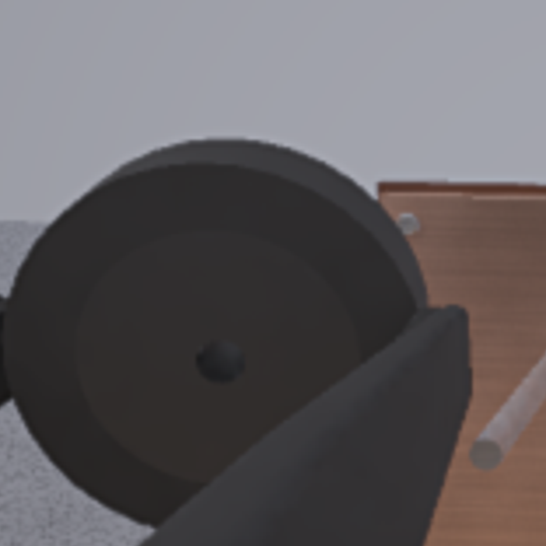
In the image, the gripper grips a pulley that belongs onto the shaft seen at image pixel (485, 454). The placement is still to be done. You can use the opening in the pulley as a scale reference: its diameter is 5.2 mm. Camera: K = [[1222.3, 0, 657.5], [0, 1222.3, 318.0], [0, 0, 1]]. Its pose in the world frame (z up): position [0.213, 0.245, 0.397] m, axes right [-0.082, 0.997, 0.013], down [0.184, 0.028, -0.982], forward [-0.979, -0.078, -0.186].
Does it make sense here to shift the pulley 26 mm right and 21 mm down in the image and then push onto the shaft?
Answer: No. Tilt the pulley's tail end 12.6 degrees left and 9.3 degrees up in the image, pivoting on its leading end. Then make that move, and push it straight on.
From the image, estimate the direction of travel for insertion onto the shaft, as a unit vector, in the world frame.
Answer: [-1.00, 0.00, 0.00]
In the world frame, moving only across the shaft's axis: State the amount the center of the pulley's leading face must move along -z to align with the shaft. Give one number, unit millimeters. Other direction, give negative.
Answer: 21
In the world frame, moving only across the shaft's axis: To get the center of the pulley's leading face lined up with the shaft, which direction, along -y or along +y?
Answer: +y
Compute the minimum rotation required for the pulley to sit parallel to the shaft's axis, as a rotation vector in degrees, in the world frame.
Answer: [0, -9, -13]
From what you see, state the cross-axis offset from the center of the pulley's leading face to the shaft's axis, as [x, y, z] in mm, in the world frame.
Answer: [0.0, 26.3, -20.6]
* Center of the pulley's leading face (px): [242, 319]
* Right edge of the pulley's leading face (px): [430, 308]
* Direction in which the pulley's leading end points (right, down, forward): [-0.14, -0.34, 0.93]
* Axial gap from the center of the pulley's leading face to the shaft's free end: 15 mm
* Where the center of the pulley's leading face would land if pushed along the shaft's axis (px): [289, 299]
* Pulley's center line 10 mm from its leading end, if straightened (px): [206, 336]
